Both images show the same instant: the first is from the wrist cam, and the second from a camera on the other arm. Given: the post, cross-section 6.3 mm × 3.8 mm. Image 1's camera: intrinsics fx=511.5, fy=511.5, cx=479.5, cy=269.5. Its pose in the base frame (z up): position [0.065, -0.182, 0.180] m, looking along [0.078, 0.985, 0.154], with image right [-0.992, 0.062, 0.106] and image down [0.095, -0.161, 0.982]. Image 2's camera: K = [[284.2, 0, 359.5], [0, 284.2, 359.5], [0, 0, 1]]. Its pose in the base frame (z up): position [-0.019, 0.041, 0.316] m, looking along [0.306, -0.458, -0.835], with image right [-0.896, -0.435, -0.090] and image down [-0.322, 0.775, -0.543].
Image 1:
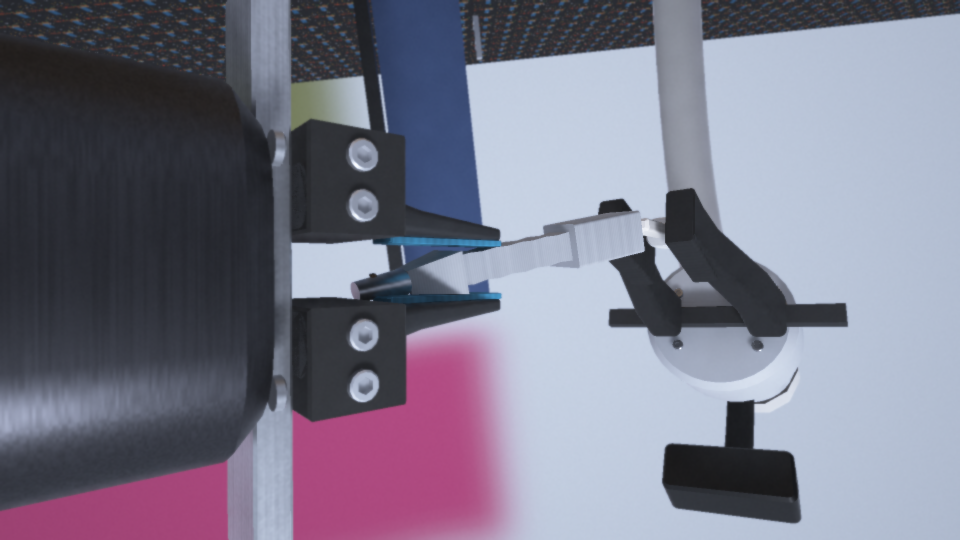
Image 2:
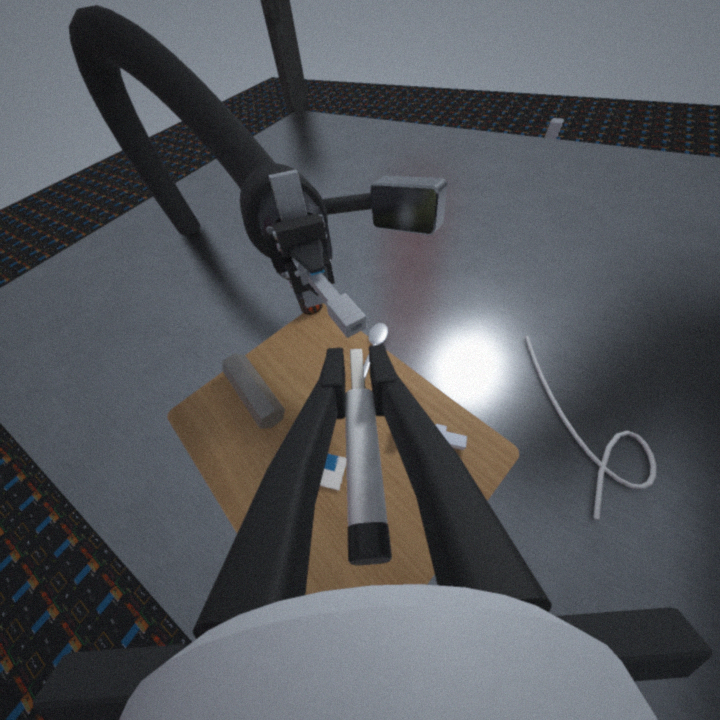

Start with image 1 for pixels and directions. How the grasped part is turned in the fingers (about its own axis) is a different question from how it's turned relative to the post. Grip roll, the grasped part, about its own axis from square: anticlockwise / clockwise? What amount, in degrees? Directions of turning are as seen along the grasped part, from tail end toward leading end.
Clockwise, 3°
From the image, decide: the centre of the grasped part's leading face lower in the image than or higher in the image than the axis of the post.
Lower
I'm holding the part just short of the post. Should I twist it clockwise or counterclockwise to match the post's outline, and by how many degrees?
Counterclockwise, 4 degrees.
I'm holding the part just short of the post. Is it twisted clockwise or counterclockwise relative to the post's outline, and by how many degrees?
Clockwise, 4 degrees.
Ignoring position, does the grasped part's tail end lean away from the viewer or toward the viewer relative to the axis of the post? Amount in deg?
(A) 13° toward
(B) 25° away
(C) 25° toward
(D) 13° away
B
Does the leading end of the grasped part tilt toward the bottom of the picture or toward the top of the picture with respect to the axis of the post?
Up
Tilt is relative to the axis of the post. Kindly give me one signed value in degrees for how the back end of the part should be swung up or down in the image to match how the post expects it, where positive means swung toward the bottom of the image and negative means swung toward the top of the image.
-19°
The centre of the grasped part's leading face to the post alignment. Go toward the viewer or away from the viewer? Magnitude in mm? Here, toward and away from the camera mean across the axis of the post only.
Away, 2.1 mm
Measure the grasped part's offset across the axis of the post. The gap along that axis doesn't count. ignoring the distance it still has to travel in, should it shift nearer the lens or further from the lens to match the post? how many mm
further from the lens, 2.1 mm
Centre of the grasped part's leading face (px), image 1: [625, 231]
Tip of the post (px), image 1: [637, 225]
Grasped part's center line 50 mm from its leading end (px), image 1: [457, 269]
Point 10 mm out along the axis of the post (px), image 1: [626, 222]
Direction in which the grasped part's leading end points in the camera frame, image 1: [0.88, -0.20, 0.44]
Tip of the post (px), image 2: [355, 350]
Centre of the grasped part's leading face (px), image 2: [356, 327]
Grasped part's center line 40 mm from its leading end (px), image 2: [321, 285]
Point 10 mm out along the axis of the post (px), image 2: [355, 337]
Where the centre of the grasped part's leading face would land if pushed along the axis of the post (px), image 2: [357, 346]
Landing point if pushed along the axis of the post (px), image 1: [642, 235]
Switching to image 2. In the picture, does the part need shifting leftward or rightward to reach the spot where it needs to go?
It needs shifting leftward.
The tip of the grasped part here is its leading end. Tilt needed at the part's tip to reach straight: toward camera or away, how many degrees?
Toward, 12°
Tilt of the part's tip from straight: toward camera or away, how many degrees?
Away, 12°
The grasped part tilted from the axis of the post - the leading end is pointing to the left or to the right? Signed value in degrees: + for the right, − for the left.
29
